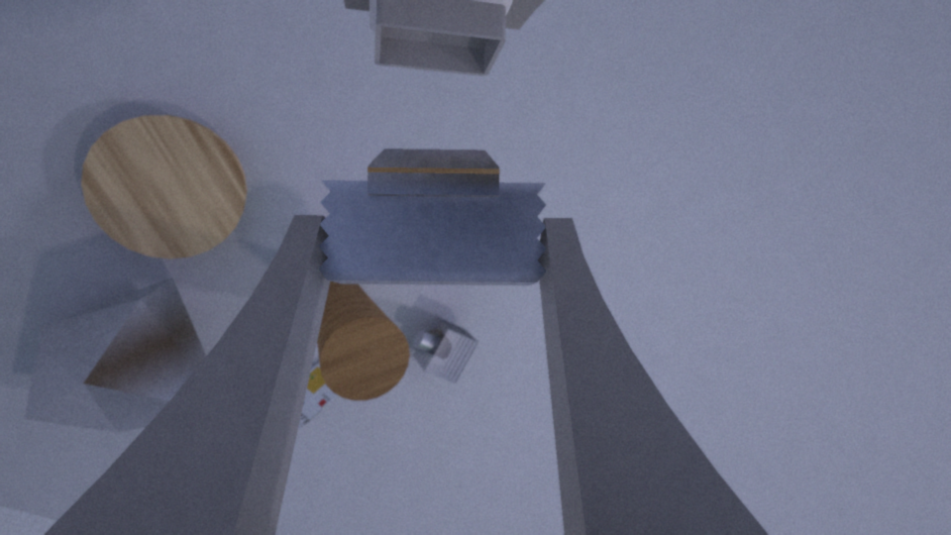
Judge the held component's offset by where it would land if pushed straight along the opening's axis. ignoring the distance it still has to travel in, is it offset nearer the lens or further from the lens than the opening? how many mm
nearer the lens, 9 mm
